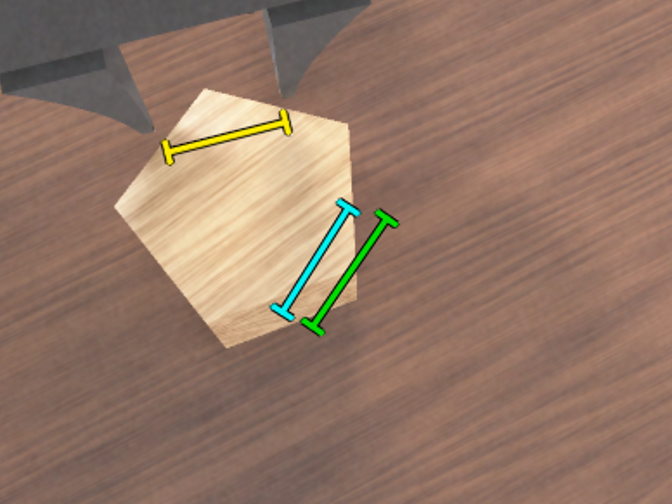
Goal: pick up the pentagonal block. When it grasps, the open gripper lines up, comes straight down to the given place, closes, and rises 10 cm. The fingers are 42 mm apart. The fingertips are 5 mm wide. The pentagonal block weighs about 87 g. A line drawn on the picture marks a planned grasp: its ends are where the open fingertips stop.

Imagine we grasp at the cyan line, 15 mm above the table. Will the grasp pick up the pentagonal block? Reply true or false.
false
